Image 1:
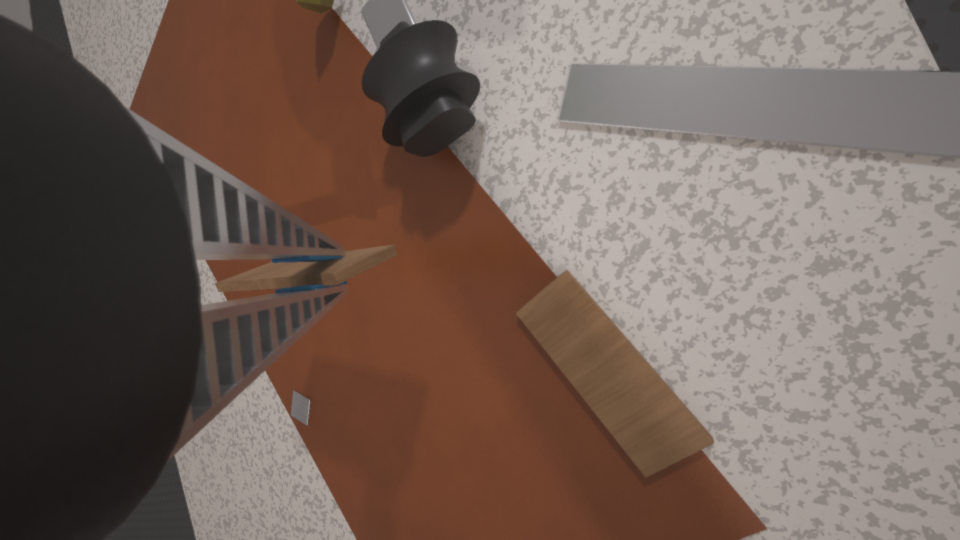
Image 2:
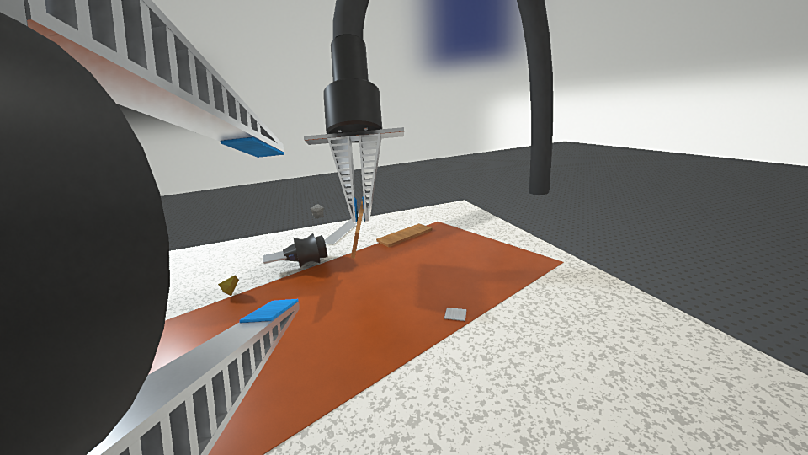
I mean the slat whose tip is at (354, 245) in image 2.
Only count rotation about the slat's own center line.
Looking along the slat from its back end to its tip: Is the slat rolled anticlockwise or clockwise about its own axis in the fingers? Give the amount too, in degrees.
anticlockwise, 17°
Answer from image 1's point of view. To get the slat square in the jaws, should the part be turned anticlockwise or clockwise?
clockwise
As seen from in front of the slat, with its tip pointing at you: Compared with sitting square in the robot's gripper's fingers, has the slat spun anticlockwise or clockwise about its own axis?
clockwise
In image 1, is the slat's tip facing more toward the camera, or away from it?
away
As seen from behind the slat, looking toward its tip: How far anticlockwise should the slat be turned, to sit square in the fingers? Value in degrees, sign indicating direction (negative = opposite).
-17
